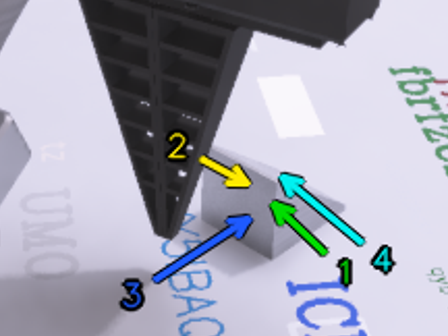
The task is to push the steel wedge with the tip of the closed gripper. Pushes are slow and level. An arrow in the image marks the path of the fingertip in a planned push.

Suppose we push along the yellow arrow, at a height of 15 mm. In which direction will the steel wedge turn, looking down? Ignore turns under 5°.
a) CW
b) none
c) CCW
b

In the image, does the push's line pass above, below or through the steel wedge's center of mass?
Through it

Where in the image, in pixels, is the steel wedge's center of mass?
(264, 196)
